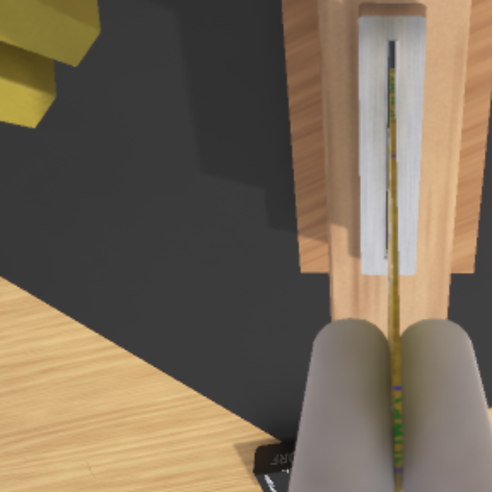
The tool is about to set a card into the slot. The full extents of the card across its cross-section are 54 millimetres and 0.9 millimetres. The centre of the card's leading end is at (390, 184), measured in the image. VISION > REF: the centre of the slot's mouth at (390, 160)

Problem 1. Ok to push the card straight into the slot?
Yes. It's lined up and straight, so guide it straight in.

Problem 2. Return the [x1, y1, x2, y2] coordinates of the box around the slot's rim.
[385, 47, 395, 253]

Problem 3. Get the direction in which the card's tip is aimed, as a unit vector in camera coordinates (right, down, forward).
[-0.01, -0.71, 0.70]

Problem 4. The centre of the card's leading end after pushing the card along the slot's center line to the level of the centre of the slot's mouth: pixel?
(390, 159)

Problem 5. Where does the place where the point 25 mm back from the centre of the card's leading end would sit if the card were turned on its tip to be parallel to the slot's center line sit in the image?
(391, 272)
